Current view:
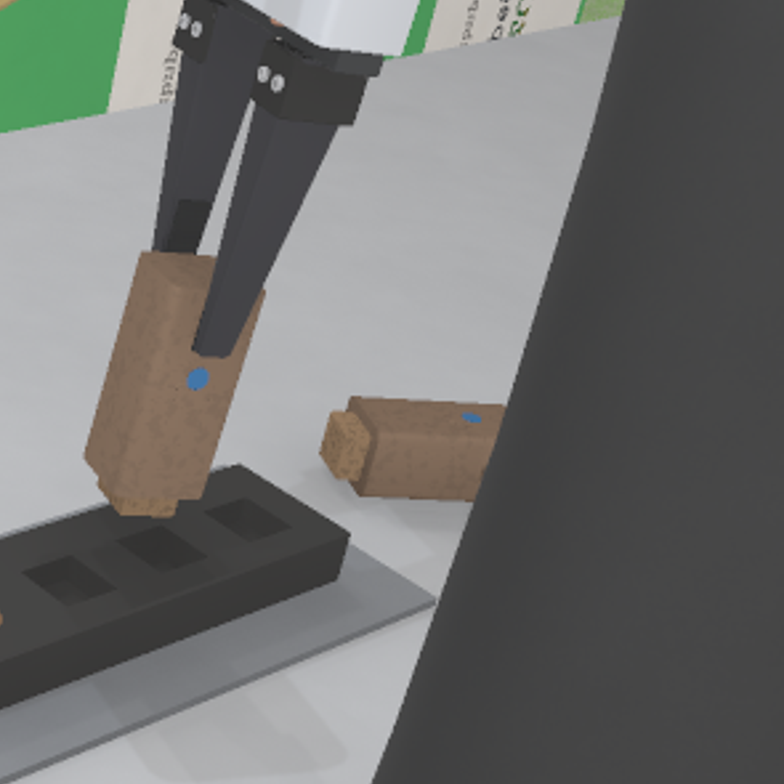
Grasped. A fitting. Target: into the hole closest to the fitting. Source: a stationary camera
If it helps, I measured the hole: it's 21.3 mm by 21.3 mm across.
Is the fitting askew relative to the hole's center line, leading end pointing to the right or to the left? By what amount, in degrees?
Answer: 4° left
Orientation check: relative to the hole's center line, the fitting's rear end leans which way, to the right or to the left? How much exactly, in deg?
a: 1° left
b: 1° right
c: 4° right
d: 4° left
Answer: c
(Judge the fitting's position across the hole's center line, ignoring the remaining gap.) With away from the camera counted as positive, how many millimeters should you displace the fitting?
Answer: -3.5 mm
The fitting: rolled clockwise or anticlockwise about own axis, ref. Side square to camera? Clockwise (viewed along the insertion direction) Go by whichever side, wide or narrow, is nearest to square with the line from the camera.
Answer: Anticlockwise
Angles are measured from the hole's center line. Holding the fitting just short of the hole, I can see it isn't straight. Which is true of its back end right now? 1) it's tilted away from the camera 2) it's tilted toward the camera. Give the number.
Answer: 1
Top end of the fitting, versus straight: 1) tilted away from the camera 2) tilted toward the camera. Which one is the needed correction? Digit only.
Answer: 2
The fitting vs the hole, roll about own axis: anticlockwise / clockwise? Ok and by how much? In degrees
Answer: 20° clockwise
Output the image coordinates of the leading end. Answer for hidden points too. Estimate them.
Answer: (134, 501)
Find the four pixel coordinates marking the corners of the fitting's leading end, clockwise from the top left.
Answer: (98, 487), (147, 488), (170, 516), (120, 515)
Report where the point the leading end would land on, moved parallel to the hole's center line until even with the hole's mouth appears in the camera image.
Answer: (126, 535)
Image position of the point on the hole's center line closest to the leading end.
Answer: (169, 515)
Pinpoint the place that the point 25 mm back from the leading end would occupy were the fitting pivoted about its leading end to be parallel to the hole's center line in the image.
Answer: (149, 433)
